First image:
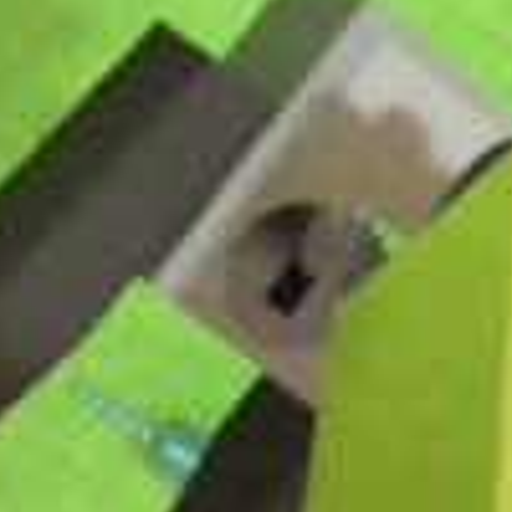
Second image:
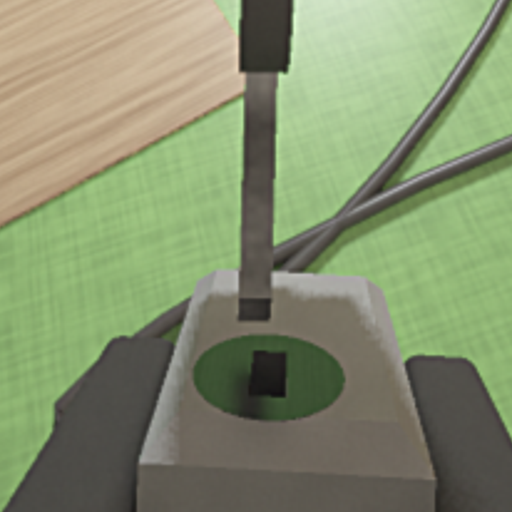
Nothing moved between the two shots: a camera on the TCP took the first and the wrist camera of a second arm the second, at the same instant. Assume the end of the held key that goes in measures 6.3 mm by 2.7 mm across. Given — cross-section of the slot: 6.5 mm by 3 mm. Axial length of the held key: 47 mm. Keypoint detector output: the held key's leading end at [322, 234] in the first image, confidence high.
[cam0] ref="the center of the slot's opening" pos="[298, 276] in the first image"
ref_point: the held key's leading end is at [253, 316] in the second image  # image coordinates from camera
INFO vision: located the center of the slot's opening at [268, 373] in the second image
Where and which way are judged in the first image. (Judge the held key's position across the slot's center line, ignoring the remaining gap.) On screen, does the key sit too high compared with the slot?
Yes
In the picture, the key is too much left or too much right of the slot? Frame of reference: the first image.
Too much right
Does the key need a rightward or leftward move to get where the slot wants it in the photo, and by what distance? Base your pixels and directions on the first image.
Leftward, 1.2 mm
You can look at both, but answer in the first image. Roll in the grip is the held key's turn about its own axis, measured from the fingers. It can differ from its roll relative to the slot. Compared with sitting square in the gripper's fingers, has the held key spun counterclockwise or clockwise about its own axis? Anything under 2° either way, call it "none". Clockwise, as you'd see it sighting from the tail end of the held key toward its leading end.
none
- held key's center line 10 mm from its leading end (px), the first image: [362, 256]
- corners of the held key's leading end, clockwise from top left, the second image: [237, 311], [269, 311], [269, 322], [237, 321]
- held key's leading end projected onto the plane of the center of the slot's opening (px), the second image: [252, 347]
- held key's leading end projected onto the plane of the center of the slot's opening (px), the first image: [312, 228]
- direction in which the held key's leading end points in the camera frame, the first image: [-0.37, -0.18, 0.91]
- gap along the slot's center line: 2.7 mm
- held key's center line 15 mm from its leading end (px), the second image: [258, 143]
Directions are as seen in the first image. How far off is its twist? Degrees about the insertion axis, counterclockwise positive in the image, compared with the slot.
+4
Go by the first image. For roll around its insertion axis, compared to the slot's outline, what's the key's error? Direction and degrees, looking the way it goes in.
Counterclockwise 4°
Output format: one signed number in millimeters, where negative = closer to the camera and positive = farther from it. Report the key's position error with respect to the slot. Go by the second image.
3.8
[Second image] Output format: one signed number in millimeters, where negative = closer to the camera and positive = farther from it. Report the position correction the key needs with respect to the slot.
-3.8
